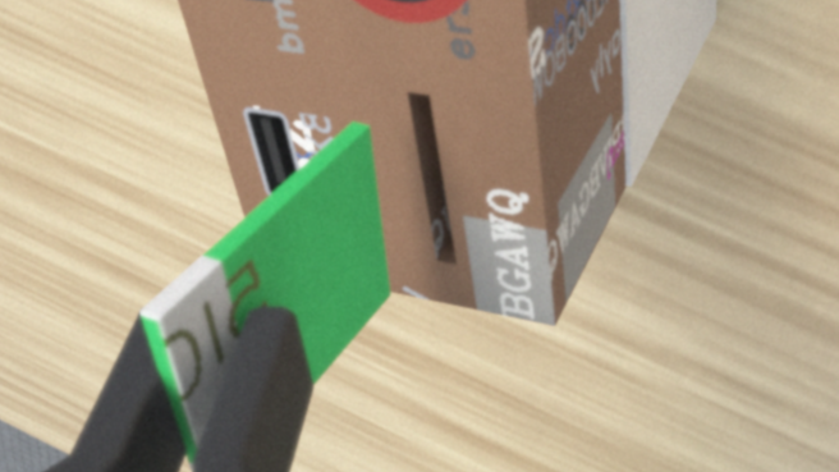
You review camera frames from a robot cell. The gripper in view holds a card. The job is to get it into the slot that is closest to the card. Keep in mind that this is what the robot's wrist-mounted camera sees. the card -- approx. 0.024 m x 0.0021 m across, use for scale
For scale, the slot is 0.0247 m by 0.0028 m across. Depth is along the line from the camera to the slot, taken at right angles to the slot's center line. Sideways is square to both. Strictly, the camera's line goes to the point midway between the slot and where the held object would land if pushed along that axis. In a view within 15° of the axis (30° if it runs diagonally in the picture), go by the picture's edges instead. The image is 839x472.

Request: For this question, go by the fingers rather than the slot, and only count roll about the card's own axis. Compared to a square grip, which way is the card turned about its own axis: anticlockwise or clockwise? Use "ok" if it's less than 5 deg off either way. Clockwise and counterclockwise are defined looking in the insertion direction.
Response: ok

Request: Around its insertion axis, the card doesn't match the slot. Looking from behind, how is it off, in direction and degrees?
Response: Clockwise by 4°

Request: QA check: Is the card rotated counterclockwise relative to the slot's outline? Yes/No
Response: No

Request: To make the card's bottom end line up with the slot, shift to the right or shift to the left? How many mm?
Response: 3.3 mm right

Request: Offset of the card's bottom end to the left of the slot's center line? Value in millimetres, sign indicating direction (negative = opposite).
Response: 3.3

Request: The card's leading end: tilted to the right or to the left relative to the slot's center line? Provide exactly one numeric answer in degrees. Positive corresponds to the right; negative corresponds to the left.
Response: 4

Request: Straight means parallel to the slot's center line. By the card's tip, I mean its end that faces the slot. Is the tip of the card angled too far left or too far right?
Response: Too far right
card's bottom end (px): [374, 212]
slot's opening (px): [433, 183]
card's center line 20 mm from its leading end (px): [263, 327]
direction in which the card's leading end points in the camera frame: [0.40, -0.53, 0.74]

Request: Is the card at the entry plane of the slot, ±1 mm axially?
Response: no
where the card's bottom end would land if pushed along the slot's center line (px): [407, 170]
